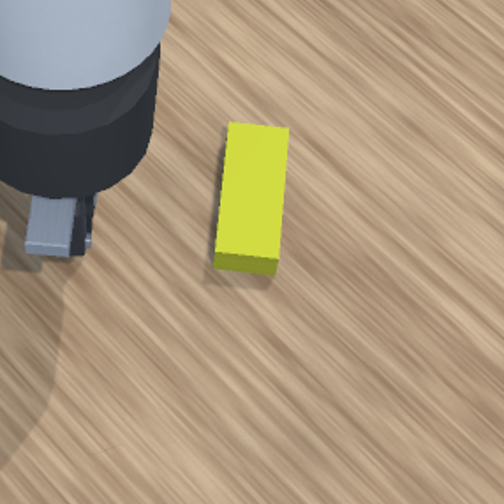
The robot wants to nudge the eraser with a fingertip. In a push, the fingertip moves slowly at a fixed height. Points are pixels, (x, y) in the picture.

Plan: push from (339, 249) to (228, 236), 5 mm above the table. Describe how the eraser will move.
It slides, and turns clockwise by about 40° (seen from above).

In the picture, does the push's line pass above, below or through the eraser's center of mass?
Below it

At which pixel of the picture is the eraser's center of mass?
(251, 197)

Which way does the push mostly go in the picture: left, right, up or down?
left
